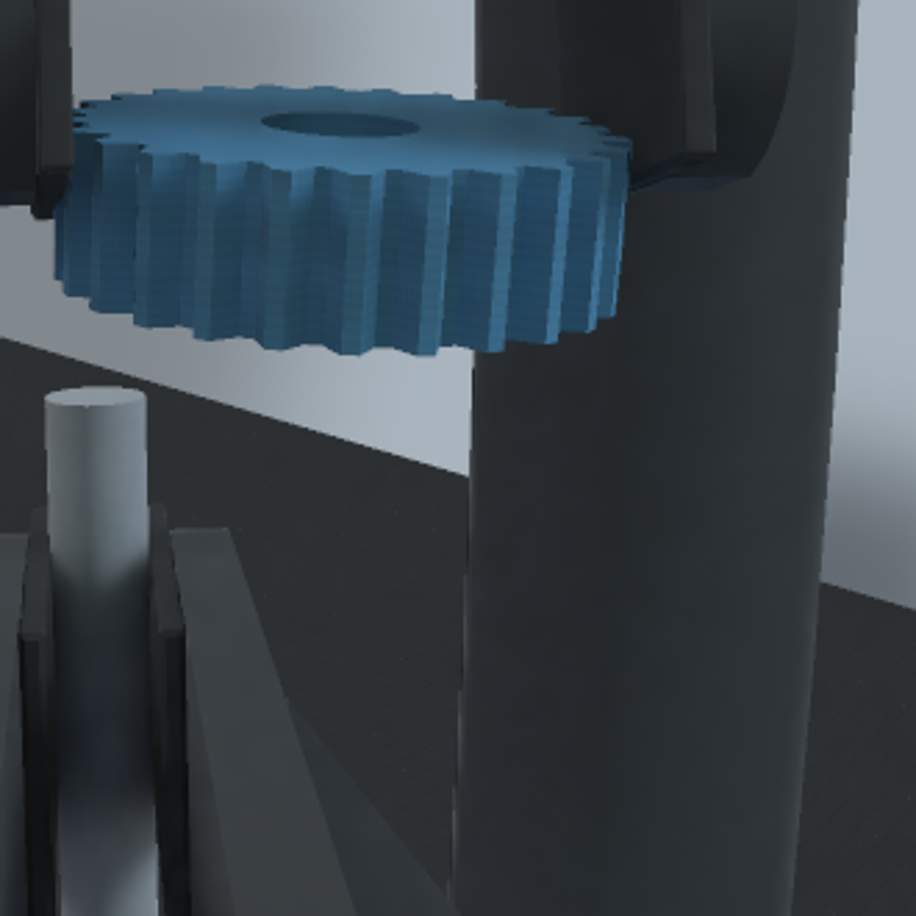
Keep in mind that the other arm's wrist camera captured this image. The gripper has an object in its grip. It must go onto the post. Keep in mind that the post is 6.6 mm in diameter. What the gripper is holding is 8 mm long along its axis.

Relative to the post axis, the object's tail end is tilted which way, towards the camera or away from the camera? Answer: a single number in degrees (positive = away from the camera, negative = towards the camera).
-6
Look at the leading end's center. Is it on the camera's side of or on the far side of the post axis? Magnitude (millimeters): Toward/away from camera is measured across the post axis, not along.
Camera's side, 28.7 mm
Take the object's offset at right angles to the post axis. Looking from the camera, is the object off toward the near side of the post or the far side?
Near side
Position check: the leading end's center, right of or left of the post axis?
Right
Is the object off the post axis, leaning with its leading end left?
Yes
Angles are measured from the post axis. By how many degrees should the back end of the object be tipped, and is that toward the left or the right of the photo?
3°, toward the left.
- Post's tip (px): (94, 396)
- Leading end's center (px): (331, 281)
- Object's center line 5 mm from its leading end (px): (337, 182)
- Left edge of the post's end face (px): (45, 397)
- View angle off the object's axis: 77°
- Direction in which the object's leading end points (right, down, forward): [-0.03, 0.97, 0.25]
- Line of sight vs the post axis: 79°
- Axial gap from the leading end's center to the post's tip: 11.0 mm
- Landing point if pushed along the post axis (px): (333, 497)
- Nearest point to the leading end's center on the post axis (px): (90, 228)
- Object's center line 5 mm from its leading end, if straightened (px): (330, 181)
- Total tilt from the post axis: 7°
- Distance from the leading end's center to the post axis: 31.7 mm
